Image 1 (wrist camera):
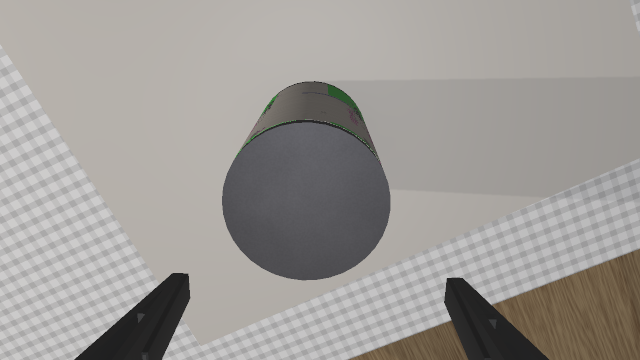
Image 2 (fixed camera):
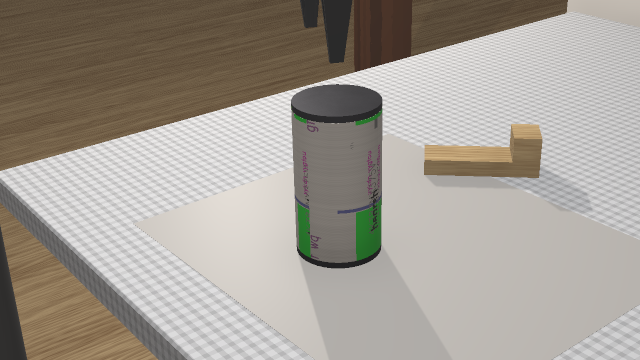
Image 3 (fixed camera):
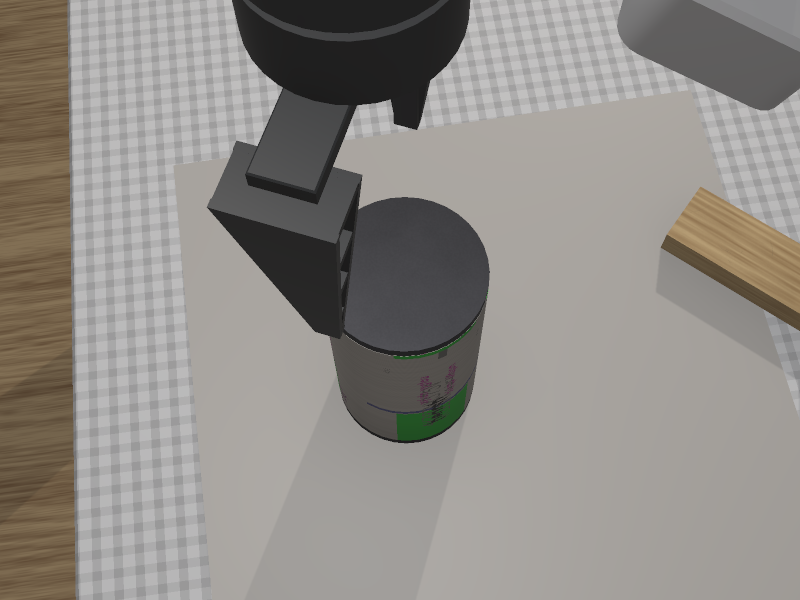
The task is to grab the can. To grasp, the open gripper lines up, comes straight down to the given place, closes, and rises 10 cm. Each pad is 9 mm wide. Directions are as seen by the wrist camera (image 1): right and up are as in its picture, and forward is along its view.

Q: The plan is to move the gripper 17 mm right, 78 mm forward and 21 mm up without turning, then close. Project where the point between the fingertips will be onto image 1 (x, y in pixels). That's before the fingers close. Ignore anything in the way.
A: [355, 207]

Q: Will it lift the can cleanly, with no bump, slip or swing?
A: No.
